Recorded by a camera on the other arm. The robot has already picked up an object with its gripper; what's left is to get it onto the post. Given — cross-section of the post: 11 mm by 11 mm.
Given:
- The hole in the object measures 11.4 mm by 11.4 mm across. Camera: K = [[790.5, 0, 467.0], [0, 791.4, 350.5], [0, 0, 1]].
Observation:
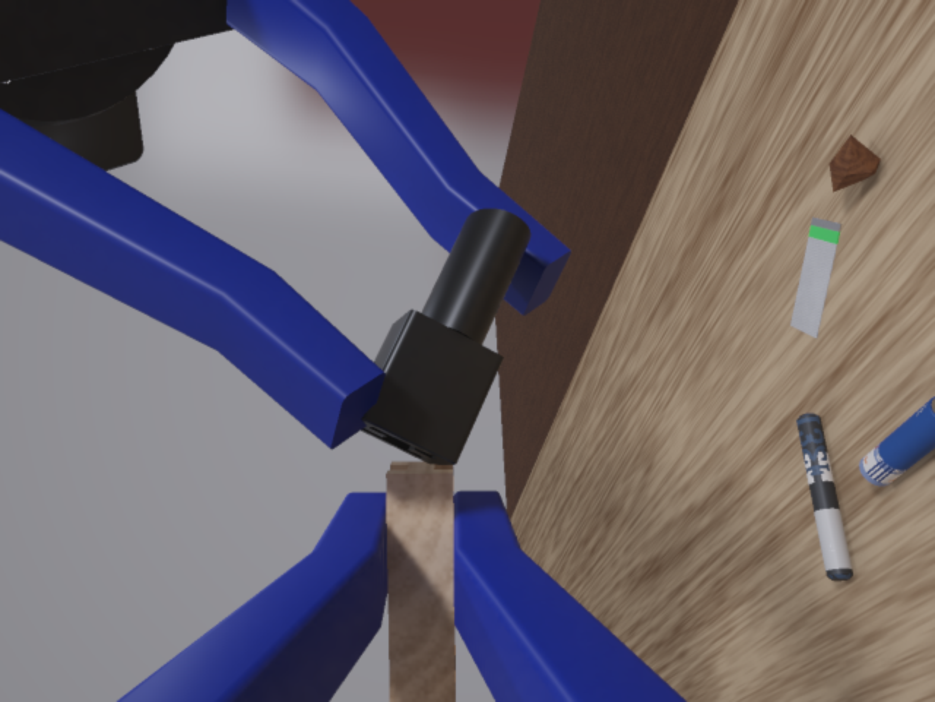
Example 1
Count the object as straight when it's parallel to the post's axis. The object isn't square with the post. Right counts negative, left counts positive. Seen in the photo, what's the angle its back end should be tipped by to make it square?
25.8°
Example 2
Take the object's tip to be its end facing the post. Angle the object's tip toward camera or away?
away
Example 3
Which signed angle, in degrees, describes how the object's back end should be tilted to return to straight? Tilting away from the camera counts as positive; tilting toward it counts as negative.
-16.1°
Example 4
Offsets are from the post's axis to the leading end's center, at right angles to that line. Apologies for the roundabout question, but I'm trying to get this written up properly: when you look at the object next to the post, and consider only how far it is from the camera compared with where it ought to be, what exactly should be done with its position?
Move it farther from the camera
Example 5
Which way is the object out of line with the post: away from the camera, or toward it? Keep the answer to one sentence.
It is out of line toward the camera.
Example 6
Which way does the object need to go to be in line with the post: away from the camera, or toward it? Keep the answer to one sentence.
It needs to go away from the camera.
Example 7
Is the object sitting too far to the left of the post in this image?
Yes
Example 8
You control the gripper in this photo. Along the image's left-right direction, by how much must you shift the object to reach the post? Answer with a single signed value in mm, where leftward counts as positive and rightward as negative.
-4 mm
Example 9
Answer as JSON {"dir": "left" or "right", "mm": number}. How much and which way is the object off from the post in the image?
{"dir": "left", "mm": 4}
